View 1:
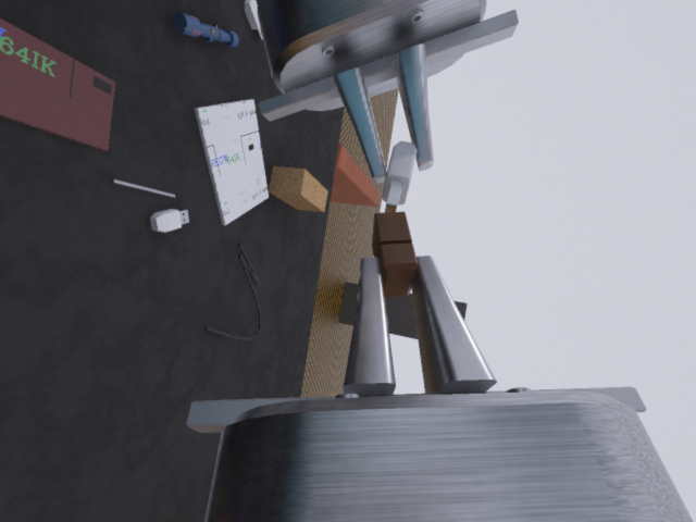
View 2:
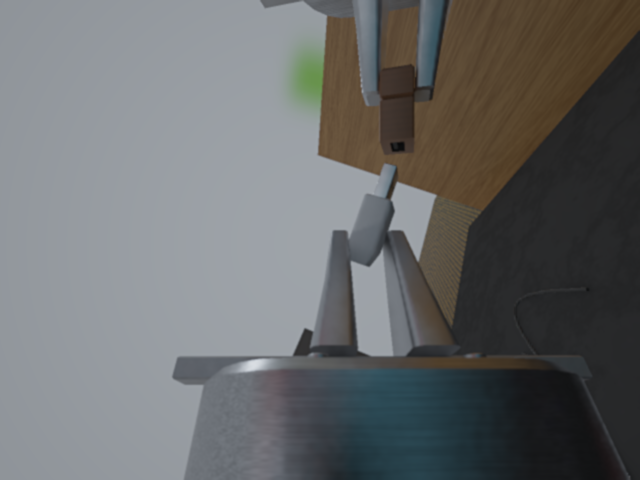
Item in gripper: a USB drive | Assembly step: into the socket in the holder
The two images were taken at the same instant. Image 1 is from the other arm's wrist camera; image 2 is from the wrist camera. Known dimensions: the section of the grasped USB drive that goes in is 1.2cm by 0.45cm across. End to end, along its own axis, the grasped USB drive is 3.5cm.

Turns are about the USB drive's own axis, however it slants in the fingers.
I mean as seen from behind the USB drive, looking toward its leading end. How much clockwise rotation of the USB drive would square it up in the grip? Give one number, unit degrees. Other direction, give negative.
18

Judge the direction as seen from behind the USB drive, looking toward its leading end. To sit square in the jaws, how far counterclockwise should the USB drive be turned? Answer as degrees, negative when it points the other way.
-18

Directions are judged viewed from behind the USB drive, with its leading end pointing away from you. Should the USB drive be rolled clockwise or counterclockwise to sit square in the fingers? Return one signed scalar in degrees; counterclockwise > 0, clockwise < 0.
-18

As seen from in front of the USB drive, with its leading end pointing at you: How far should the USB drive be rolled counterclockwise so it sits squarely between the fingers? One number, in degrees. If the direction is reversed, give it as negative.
18

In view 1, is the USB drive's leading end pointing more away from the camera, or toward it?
toward
